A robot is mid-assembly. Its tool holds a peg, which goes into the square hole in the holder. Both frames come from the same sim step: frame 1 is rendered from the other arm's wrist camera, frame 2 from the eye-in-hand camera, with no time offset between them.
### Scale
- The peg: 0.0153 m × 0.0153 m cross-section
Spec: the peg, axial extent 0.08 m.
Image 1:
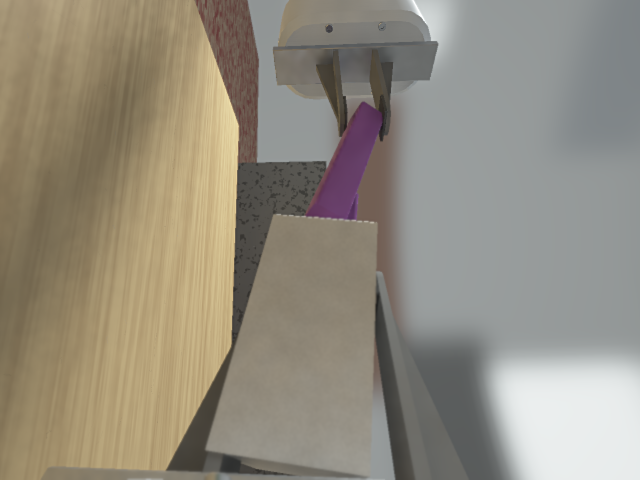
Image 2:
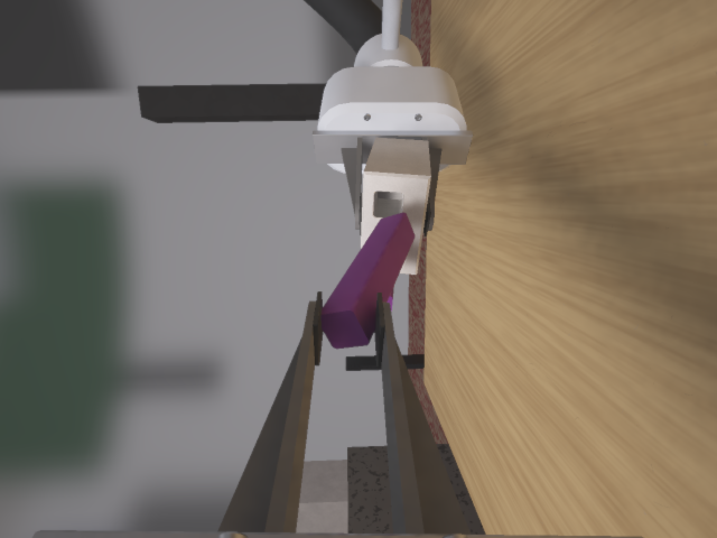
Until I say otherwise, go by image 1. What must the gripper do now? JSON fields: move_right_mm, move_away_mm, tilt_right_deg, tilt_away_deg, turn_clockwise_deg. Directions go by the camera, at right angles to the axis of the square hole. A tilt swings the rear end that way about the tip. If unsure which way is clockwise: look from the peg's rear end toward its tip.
{"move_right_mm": 5.9, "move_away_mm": -5.3, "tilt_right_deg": -11, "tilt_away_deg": 1, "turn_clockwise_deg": 27}

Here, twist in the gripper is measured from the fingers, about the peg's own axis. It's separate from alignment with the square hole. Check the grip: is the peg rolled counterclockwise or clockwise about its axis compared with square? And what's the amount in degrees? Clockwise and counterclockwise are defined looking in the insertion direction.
counterclockwise, 27.1 deg

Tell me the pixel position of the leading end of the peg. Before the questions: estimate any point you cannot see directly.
(323, 220)

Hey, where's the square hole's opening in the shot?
(334, 247)

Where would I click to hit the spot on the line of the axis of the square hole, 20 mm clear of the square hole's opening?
(339, 209)

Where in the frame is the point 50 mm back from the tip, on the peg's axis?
(353, 150)

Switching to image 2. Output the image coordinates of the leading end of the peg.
(397, 228)

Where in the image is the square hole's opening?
(387, 205)

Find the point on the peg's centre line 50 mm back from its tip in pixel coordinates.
(368, 282)

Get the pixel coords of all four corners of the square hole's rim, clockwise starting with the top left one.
(374, 191), (403, 193), (400, 219), (372, 217)

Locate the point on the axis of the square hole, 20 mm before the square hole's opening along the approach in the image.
(385, 221)

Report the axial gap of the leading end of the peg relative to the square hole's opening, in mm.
17.1 mm

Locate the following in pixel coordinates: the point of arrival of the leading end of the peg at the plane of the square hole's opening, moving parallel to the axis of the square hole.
(398, 214)

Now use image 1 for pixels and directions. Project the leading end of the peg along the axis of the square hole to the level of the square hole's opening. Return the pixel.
(318, 253)

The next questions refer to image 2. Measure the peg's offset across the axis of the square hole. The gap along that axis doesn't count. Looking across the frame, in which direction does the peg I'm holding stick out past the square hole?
To the right.
